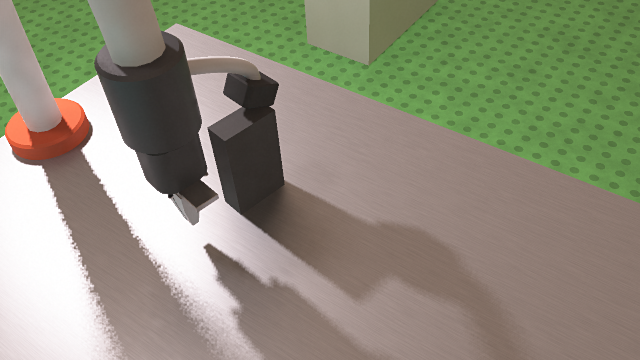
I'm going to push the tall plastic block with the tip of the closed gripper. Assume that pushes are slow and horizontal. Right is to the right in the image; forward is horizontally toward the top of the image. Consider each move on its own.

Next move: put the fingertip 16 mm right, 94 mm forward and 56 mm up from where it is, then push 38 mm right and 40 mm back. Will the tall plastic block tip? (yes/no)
yes

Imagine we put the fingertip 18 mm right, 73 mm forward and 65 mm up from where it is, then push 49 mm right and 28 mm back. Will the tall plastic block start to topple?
Yes

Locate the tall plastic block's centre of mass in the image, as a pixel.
[248, 158]

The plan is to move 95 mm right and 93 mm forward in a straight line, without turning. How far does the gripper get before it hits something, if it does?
About 22 mm

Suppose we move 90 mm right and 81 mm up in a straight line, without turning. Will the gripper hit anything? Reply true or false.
false
